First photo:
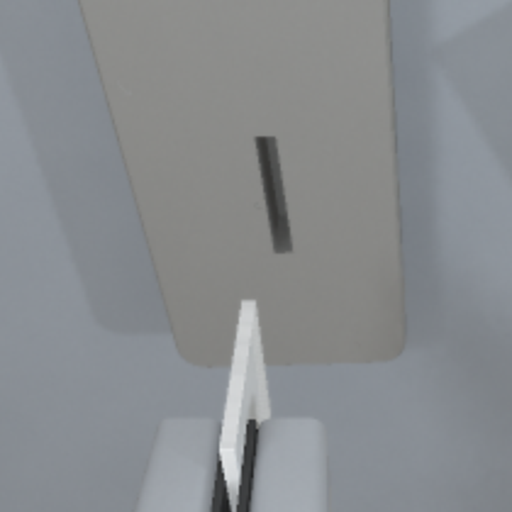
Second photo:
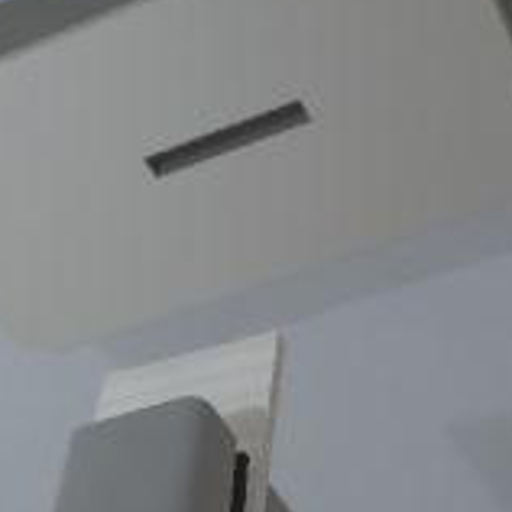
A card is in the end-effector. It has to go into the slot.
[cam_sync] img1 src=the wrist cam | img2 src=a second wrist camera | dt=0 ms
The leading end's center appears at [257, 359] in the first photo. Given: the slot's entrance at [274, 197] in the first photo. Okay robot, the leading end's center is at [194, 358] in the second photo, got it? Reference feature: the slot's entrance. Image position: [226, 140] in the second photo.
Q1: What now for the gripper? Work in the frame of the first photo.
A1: Twist the card 2° anticlockwise, as seen from its back end. Then push it straight in.
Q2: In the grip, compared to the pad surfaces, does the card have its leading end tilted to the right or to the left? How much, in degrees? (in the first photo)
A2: 0°
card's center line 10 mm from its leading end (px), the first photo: [251, 401]
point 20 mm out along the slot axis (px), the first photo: [266, 263]
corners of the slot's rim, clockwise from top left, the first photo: [254, 137], [275, 136], [293, 252], [274, 253]
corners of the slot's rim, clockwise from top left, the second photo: [142, 158], [299, 99], [312, 120], [156, 178]
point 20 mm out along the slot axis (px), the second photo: [212, 230]
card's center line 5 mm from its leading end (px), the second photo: [188, 388]
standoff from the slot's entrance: 44.7 mm
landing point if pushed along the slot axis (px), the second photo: [227, 137]
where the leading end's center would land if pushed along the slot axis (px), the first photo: [277, 199]
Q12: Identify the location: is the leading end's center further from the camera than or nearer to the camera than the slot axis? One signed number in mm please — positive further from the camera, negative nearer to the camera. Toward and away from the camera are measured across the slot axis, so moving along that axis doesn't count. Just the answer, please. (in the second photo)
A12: -0.5
